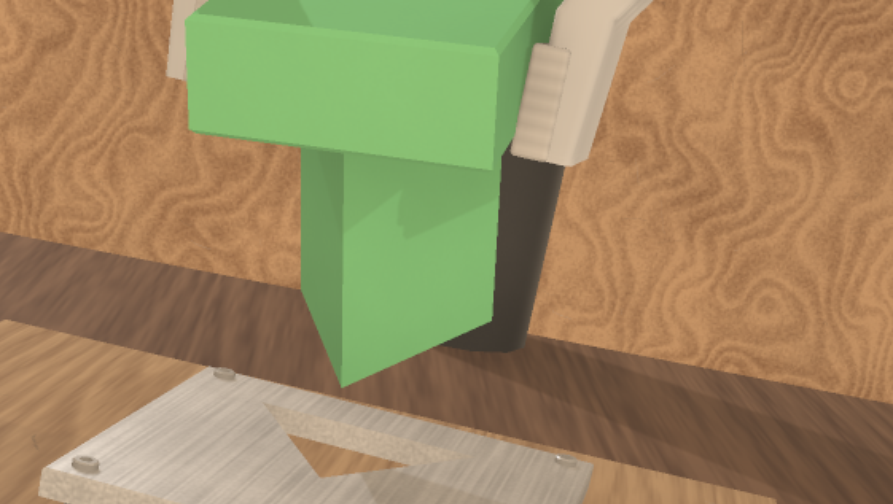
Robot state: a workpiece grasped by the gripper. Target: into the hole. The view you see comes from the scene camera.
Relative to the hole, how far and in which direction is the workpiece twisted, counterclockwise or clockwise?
It's twisted 3° clockwise.
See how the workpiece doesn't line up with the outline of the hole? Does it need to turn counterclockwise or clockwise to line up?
counterclockwise
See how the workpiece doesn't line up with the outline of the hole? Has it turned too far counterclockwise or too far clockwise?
clockwise
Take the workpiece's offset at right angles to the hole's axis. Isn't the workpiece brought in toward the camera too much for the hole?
No
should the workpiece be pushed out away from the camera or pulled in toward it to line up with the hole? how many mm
pulled in toward the camera, 3.5 mm
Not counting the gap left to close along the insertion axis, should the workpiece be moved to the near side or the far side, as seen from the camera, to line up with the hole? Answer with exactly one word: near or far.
near
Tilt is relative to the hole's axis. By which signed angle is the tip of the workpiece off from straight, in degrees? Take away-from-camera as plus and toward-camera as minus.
+17°
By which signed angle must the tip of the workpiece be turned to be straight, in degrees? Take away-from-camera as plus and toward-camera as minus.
-17°
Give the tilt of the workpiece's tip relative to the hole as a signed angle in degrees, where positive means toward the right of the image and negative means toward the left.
+9°
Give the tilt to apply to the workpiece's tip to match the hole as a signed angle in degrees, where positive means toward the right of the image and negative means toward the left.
-9°
